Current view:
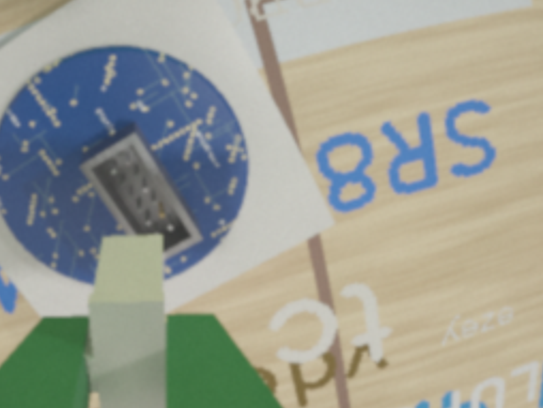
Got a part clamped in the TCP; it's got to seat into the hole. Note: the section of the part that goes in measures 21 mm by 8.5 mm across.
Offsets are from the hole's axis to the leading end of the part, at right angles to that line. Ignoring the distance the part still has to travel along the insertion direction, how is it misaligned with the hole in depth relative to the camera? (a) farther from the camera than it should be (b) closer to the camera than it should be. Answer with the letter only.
a

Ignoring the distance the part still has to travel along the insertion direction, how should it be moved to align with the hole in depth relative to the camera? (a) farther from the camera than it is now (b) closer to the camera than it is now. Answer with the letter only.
b

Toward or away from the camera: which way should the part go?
Toward the camera

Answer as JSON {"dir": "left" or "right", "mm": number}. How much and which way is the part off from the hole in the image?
{"dir": "left", "mm": 1}

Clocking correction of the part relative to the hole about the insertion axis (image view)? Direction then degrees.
CCW 29 deg

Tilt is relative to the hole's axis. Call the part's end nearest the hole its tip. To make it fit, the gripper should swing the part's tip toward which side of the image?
Left

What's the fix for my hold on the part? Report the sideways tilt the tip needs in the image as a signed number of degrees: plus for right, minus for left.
-2°

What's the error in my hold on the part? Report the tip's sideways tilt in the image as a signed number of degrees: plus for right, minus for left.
2°
